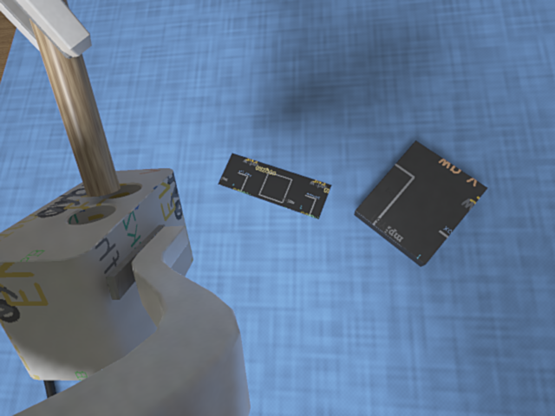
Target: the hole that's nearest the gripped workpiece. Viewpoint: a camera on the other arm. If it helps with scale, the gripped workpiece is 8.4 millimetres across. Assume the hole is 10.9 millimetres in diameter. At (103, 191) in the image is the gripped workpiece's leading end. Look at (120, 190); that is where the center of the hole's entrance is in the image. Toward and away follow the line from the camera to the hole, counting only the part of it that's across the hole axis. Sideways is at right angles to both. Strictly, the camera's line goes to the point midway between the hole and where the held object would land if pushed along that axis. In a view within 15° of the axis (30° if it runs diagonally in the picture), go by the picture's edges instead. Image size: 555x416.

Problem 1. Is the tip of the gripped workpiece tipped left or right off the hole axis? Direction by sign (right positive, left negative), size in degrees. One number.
-1
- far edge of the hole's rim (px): (118, 184)
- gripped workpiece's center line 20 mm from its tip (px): (80, 115)
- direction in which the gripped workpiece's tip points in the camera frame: [0.10, 0.93, 0.37]
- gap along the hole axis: 1.7 mm
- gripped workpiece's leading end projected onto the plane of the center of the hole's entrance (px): (105, 196)
